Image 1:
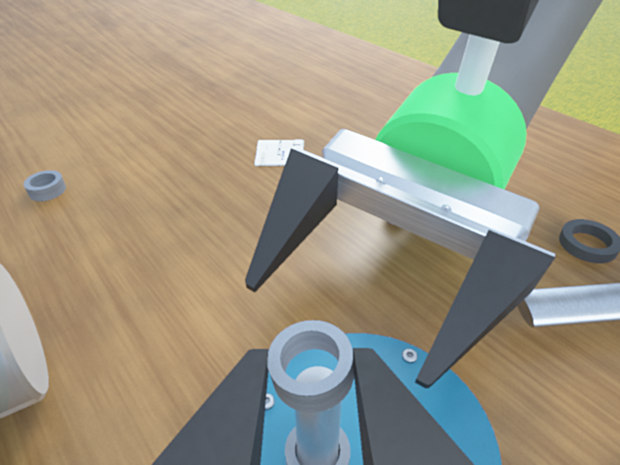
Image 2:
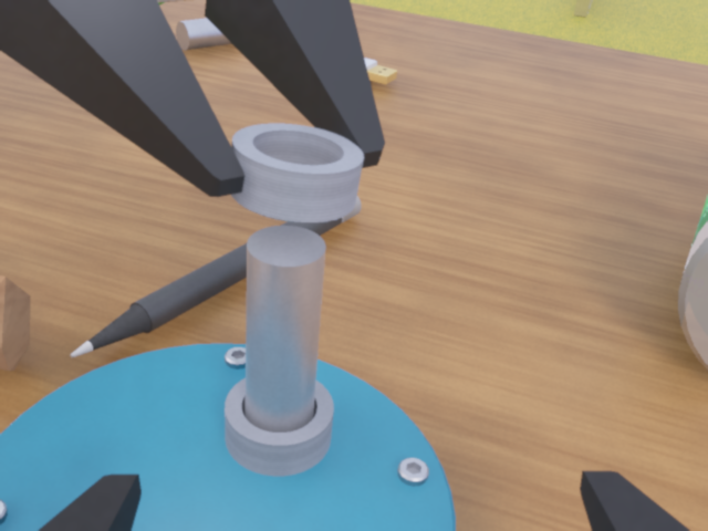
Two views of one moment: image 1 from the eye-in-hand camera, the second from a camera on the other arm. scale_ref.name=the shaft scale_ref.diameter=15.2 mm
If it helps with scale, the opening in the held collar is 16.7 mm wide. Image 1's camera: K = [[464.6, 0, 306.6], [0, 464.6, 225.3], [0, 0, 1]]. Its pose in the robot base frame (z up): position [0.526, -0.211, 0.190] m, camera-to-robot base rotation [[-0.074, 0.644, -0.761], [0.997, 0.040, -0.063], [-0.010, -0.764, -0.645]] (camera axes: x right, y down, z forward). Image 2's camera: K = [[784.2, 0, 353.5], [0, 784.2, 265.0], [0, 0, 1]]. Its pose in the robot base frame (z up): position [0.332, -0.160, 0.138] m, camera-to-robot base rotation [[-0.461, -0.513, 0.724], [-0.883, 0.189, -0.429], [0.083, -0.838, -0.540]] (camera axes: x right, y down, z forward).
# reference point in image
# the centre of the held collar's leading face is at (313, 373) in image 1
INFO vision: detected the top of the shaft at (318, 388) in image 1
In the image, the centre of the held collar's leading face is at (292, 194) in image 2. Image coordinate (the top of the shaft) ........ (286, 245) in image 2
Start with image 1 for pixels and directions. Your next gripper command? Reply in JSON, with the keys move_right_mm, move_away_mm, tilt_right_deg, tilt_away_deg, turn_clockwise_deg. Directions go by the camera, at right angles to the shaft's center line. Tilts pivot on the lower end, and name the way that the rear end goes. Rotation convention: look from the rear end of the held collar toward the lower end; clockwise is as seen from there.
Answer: {"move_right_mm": 1.5, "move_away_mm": 1.3, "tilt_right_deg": 6, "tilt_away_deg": 1, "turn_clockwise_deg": 0}
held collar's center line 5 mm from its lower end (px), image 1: (311, 364)
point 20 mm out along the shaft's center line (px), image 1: (318, 349)
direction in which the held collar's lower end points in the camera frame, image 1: [0.11, 0.75, 0.66]
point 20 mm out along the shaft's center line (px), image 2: (290, 149)
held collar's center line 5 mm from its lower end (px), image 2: (295, 170)
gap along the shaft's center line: 1.00 cm
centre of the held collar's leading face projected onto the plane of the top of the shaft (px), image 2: (290, 240)
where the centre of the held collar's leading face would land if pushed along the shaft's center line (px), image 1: (313, 392)
